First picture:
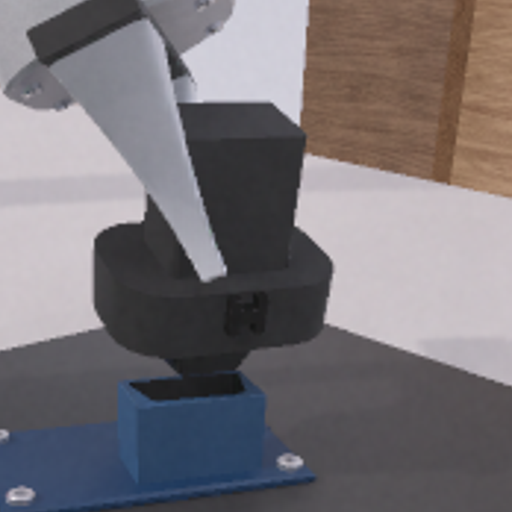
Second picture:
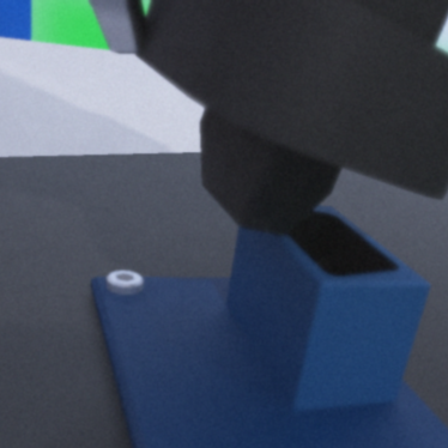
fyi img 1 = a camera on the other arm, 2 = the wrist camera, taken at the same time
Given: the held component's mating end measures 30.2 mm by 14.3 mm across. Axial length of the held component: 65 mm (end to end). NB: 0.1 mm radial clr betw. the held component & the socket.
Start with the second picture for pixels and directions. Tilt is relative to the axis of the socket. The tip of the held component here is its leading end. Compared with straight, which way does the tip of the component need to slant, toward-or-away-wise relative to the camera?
Away from the camera

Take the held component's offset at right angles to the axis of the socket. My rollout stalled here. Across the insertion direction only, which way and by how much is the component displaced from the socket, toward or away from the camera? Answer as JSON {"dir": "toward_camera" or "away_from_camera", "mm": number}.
{"dir": "away_from_camera", "mm": 1.6}

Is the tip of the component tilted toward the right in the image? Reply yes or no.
no

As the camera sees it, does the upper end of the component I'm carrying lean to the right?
Yes

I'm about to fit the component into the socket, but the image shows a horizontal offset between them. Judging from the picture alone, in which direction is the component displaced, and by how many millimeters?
Left, 14.5 mm.

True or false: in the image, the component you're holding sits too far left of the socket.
True
